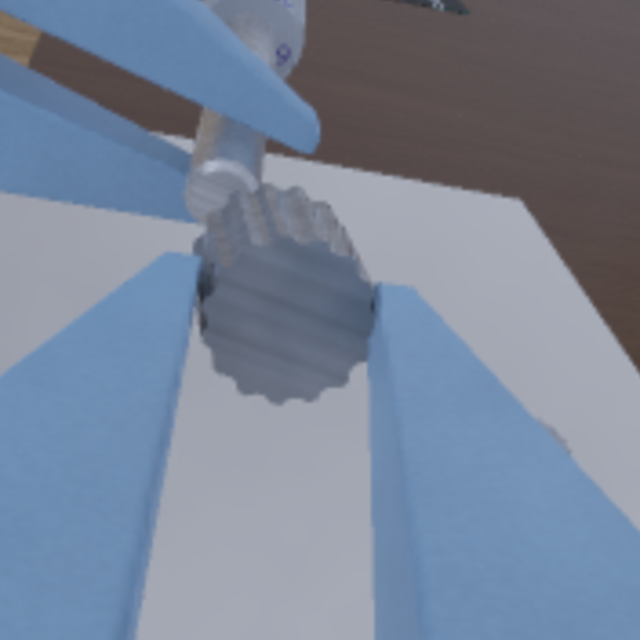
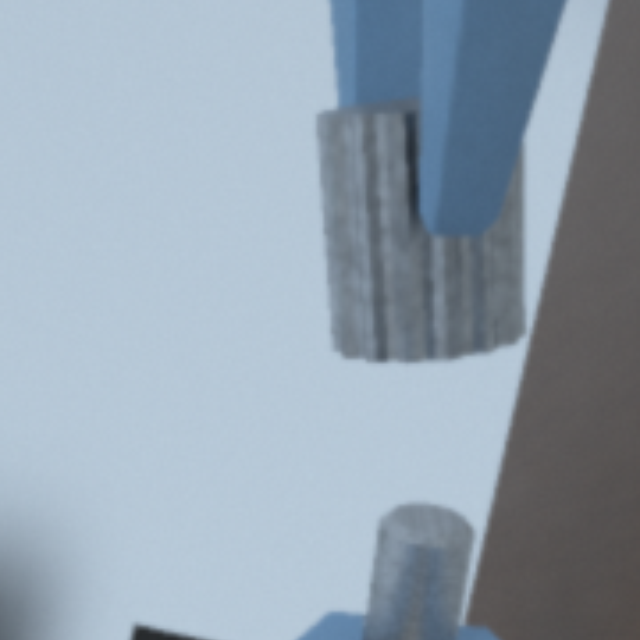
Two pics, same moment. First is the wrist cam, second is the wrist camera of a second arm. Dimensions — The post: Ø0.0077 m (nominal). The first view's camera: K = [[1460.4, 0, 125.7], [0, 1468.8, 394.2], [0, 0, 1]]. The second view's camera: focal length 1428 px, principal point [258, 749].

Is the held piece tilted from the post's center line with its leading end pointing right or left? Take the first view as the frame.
left

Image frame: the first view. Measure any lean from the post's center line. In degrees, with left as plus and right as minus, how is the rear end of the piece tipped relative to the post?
-6.5°

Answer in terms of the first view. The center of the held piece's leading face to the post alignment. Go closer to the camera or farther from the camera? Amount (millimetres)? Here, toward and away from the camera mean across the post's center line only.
0 mm

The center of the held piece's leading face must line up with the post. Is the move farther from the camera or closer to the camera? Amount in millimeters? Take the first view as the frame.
0 mm

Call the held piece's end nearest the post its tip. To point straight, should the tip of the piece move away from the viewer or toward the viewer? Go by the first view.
toward
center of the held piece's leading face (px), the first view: [270, 260]
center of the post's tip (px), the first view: [221, 198]
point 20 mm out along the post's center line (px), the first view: [206, 286]
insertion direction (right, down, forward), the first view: [0.12, -0.51, 0.85]
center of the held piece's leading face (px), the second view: [428, 340]
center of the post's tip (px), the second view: [428, 517]
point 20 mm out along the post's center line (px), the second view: [467, 259]
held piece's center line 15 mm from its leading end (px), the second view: [419, 133]
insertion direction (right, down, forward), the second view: [-0.08, 0.85, 0.52]
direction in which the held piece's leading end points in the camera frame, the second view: [0.10, 0.88, 0.46]
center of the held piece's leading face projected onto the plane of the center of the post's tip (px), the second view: [407, 491]
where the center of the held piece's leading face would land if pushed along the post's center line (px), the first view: [275, 207]
